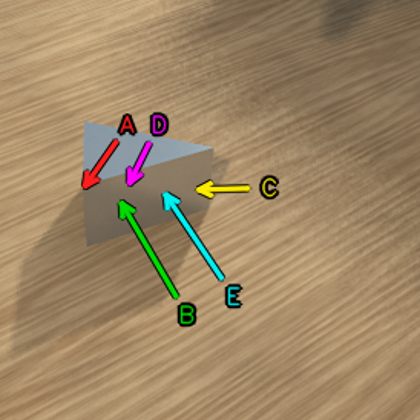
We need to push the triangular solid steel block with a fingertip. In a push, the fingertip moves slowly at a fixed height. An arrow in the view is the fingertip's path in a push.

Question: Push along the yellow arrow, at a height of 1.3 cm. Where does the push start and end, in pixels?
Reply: From (248, 188) to (198, 189)

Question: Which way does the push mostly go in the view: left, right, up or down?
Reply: left

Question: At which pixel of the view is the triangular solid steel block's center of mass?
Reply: (127, 181)

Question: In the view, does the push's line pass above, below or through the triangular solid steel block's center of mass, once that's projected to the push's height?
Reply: Through it

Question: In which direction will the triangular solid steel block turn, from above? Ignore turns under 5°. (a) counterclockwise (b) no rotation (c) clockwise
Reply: b
